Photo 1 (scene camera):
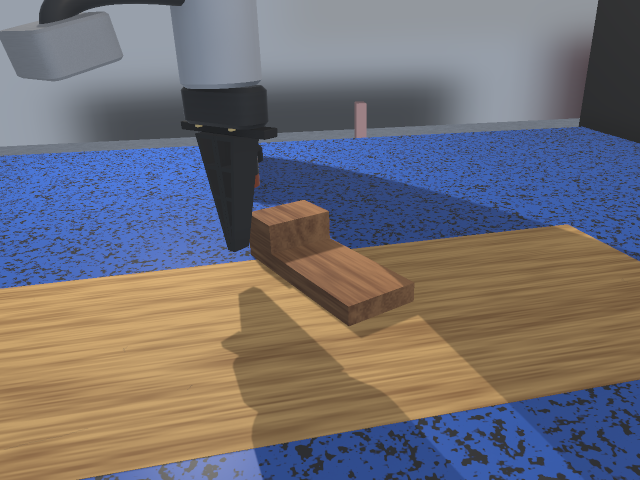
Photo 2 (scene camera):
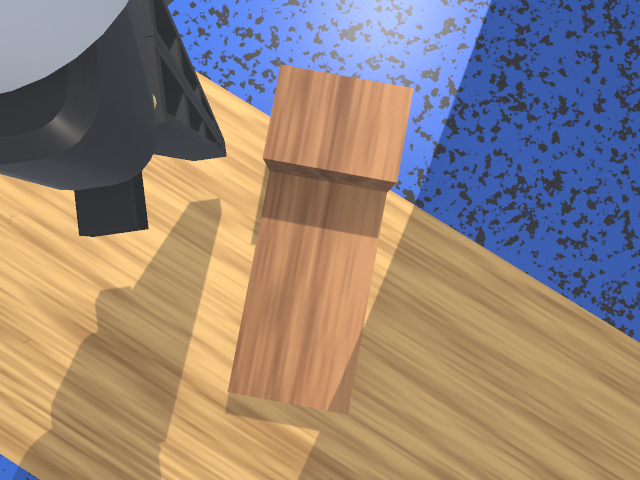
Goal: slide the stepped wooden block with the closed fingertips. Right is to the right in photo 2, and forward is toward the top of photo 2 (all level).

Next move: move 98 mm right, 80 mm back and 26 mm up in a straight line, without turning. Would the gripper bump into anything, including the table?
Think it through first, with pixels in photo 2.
Path of the gripper's tip: (209, 150) to (453, 347)
Height above the table: 26 mm to 52 mm
Nothing is in the way.
Answer: No.
